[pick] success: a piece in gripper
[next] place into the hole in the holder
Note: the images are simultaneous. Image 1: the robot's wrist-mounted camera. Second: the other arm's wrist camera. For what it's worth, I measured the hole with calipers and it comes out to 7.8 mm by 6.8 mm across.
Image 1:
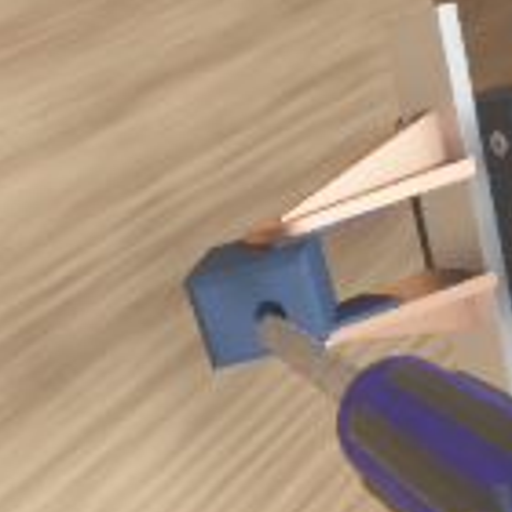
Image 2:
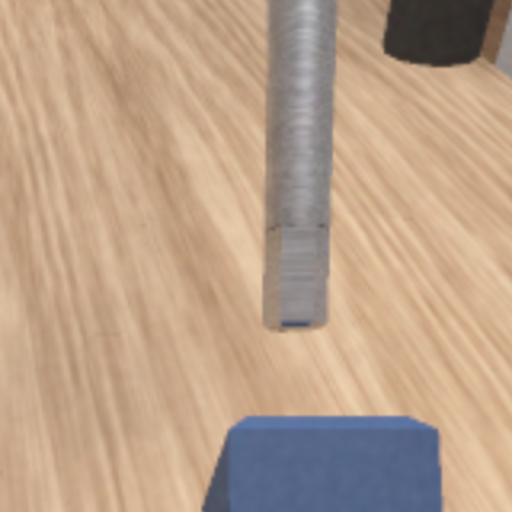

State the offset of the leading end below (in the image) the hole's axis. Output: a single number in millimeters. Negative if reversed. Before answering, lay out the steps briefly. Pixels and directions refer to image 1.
Leading end at (271, 330), hole at (269, 317)
Gap along the axis ≈ 12.8 mm
Pushed straight in, it lands at (276, 315)
Its miss has a component of 1.8 px toward the top of the picture
Scale that way ≈ 4.62 px/mm
Offset = 1.8 / 4.62 = 0.4 mm
Answer: -0.4
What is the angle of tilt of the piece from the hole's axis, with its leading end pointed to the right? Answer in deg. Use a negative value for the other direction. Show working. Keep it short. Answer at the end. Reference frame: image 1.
Leading end at (271, 330)
50 mm back along its center line: (345, 382)
If it were straight, that would be at (242, 408)
The difference has a component of 102.4 px to the right
At about 6.19 px/mm, that's 102.4 / 6.19 = 16.5 mm
Its tail end leans asin(16.5 / 50) = 19° that way, so its leading end points to the left
Answer: -19
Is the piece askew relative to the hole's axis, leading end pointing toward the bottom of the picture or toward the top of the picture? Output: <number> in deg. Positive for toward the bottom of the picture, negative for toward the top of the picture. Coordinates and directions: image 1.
4
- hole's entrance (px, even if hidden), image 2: (294, 446)
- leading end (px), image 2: (294, 328)
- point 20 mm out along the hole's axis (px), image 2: (289, 275)
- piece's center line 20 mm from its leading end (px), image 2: (299, 129)
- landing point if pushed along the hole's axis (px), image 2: (297, 441)
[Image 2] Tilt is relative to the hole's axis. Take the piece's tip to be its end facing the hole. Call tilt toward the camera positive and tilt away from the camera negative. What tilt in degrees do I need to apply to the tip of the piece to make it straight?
+20°
